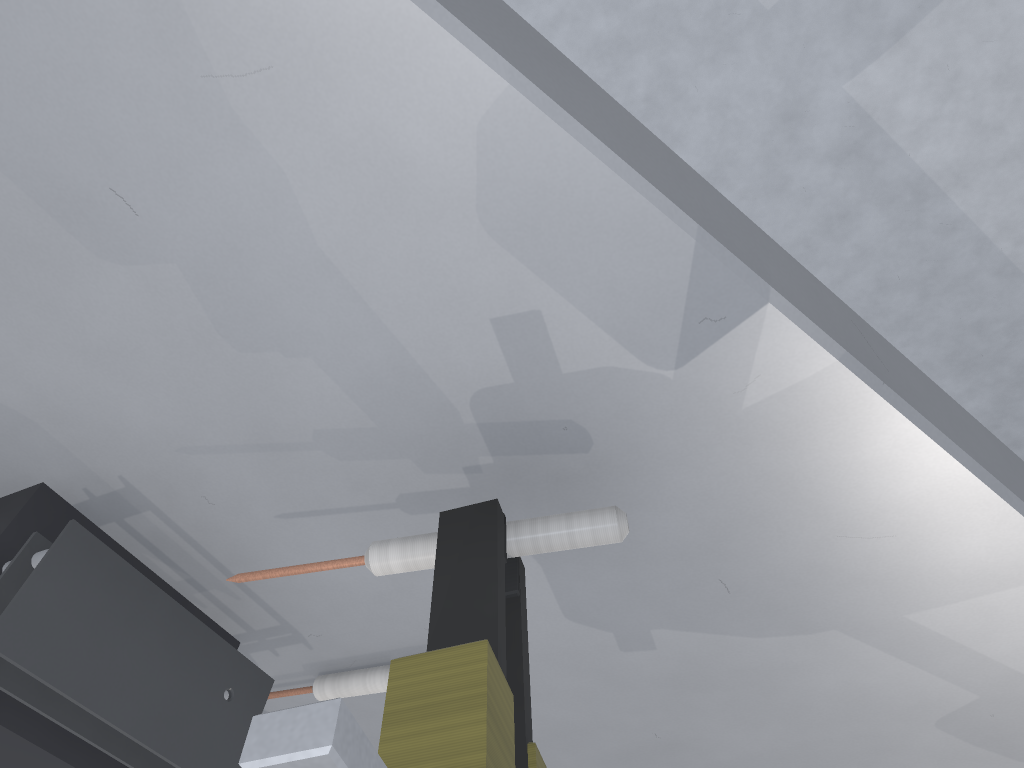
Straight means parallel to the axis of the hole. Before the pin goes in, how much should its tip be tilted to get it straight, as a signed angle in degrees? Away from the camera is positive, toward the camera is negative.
+13.9°

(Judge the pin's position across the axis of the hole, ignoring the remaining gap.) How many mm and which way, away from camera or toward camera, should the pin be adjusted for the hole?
25.8 mm away from the camera.

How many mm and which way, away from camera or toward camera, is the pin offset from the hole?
25.8 mm toward the camera.

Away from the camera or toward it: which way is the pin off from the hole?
toward

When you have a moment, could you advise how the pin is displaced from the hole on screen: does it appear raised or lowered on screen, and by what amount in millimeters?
Raised, 29.0 mm

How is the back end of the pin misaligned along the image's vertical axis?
Tilted down

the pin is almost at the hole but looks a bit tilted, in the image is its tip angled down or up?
its tip is angled up.

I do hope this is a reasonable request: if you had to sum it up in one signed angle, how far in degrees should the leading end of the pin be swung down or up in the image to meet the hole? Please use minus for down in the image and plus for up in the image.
-4.2°
